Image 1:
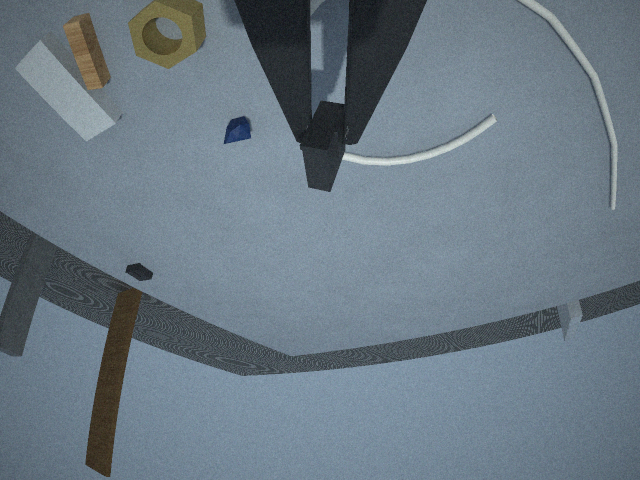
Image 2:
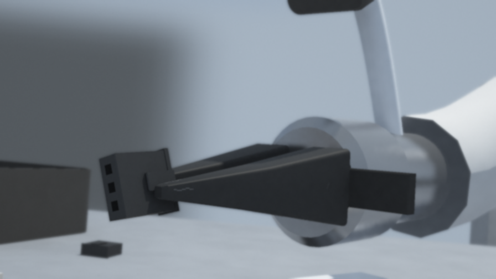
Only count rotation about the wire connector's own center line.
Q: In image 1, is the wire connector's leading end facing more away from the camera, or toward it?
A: away
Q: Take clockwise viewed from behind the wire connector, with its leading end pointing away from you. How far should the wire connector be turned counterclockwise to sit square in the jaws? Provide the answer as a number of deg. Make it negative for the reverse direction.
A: 15.7
